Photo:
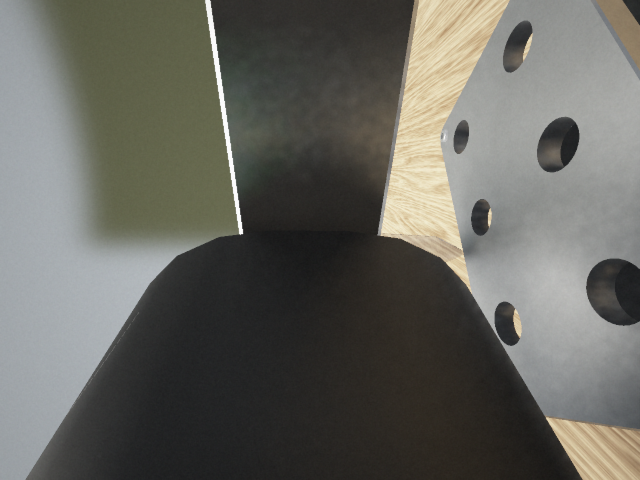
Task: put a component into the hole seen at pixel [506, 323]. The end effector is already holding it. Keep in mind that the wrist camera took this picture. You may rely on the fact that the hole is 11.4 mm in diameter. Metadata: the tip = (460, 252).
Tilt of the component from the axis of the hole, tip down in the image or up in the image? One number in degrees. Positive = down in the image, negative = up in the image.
+2
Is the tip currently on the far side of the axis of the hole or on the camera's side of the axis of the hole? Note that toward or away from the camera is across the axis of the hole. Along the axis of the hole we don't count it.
far side
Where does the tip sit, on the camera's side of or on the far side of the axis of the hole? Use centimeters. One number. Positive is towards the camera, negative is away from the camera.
-2.10
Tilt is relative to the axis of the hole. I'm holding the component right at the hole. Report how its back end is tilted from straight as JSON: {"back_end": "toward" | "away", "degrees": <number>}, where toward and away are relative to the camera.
{"back_end": "toward", "degrees": 4}
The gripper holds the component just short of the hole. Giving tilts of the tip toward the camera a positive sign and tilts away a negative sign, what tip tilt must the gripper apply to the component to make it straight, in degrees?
+4°
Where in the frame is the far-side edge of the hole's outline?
(494, 320)
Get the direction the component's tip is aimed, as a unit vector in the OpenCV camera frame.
[0.99, 0.06, 0.09]
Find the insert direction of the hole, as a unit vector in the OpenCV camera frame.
[1.00, 0.01, 0.02]
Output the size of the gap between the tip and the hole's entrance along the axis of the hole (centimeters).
0.12 cm
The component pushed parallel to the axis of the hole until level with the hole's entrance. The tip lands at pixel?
(463, 252)
